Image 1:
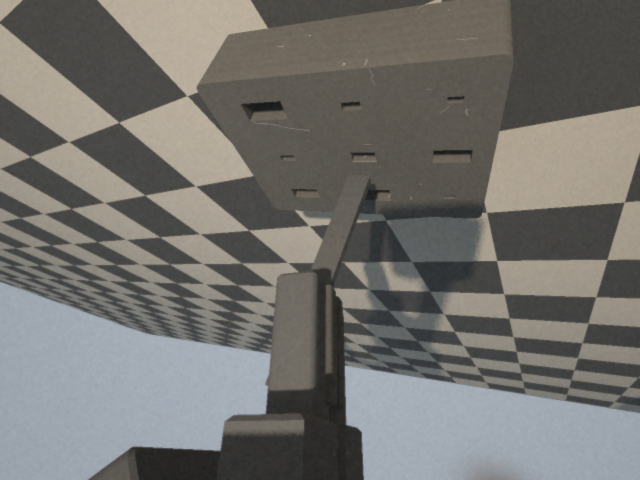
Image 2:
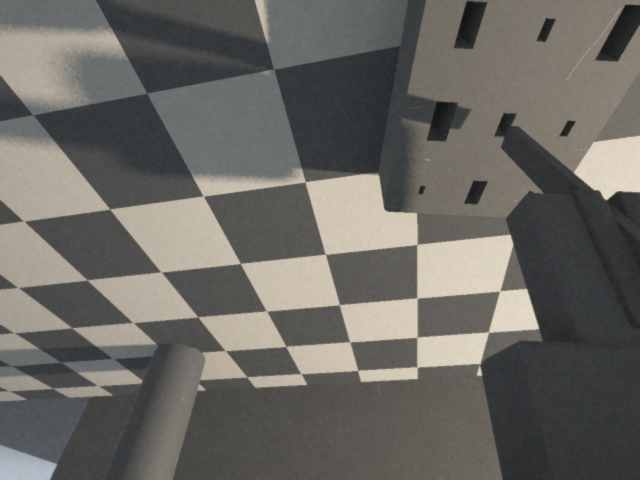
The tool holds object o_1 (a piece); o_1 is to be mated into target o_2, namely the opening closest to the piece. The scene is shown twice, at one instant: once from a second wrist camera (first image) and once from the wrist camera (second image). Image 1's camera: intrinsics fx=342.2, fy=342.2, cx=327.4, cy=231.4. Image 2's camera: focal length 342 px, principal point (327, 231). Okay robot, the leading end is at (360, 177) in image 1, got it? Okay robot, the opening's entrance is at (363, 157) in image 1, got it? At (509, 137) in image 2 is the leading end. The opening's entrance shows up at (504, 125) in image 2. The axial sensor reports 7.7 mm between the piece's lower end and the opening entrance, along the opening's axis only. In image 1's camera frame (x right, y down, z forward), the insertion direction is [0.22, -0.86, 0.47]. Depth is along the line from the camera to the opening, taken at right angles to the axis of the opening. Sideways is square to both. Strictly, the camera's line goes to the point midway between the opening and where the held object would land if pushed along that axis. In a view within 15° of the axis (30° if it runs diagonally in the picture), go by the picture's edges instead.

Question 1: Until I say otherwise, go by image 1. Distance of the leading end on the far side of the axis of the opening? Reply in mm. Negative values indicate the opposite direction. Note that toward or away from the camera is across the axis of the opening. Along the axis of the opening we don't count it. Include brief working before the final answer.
Image 1: leading end at (360, 177), opening at (363, 157)
Image 2: leading end at (509, 137), opening at (504, 125)
Let g be the gap along the axis, d the offset away from image 1's camera, and s the offset to the right in image 1
s ≈ 0.4 mm
In image 1 it looks 6.6 mm out along the axis: 0.75 g + 0.66 d = 6.6
In image 2 it looks 3.7 mm out along the axis: 0.59 g - 0.75 d + 0.31 s = 3.7
Solving: g = 7.7 mm, d = 1.3 mm
Final answer: +1.3
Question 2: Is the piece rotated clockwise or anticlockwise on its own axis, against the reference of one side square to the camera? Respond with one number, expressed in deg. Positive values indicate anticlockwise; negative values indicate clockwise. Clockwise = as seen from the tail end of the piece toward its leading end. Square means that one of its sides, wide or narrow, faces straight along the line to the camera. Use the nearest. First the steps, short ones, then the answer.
Across its leading end, its midline runs from (349, 176) to (370, 179)
Square to the camera, that would run from (349, 174) to (370, 181)
So it's rolled about 23° anticlockwise
Final answer: +23
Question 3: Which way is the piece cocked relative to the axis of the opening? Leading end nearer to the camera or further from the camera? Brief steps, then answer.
Leading end at (360, 177)
30 mm back along its center line: (329, 259)
If it were straight, that would be at (341, 260)
The difference has a component of 2.0 px further from the camera
At about 1.42 px/mm, that's 2.0 / 1.42 = 1.4 mm
Its tail end leans asin(1.4 / 30) = 3° that way, so its leading end points nearer to the camera
Final answer: Nearer
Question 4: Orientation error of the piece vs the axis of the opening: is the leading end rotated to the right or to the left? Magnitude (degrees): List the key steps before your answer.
Leading end at (360, 177)
30 mm back along its center line: (329, 259)
If it were straight, that would be at (341, 260)
The difference has a component of 12.4 px to the left
At about 3.52 px/mm, that's 12.4 / 3.52 = 3.5 mm
Its tail end leans asin(3.5 / 30) = 7° that way, so its leading end points to the right
Final answer: 7 degrees right
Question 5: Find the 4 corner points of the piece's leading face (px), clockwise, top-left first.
(349, 173), (369, 176), (371, 182), (350, 179)
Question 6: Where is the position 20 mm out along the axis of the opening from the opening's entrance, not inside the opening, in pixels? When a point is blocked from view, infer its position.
(352, 207)
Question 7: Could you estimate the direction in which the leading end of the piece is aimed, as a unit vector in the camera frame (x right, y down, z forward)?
[0.34, -0.84, 0.42]
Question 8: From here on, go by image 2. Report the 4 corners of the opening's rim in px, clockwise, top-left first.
(503, 113), (515, 114), (505, 137), (494, 136)
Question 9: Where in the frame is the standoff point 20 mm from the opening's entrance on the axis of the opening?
(529, 158)
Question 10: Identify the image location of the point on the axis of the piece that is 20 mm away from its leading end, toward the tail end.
(539, 165)
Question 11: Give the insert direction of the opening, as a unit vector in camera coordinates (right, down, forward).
[0.02, -0.70, 0.72]
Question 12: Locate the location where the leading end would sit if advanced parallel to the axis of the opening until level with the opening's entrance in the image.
(500, 125)
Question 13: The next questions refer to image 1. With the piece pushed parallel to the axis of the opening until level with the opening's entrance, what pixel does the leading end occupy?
(364, 160)
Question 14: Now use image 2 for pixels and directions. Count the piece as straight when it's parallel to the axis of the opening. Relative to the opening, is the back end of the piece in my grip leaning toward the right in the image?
Yes
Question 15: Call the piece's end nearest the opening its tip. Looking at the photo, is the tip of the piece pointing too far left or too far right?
It's pointing too far left.
